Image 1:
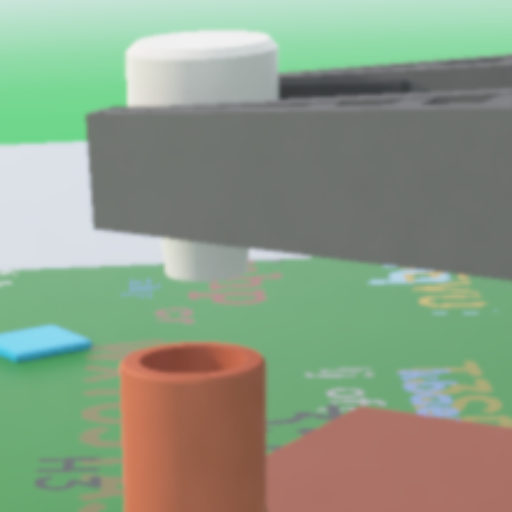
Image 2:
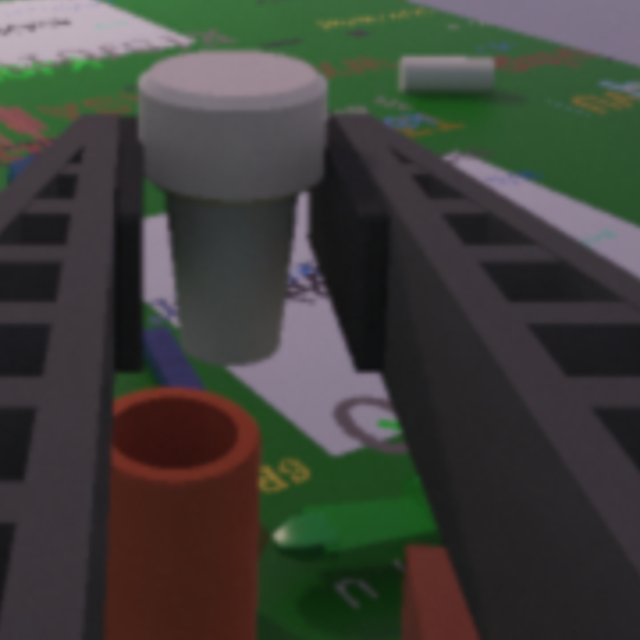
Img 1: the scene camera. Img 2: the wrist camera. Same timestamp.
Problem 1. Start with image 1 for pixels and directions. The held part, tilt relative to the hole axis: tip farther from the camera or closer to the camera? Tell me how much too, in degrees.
0°
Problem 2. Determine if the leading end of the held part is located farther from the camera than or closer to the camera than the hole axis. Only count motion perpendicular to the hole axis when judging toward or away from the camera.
farther
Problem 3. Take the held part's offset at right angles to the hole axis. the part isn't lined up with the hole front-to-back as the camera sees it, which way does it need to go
forward, toward the camera
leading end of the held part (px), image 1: x=206, y=271
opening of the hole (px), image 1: x=192, y=359
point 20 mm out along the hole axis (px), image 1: x=189, y=188
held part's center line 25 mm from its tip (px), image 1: x=202, y=55
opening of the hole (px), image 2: x=173, y=431
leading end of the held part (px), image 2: x=230, y=341
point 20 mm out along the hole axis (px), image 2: x=174, y=238
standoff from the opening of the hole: 9.2 mm
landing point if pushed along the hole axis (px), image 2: x=228, y=427
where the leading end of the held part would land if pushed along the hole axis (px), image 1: x=207, y=347
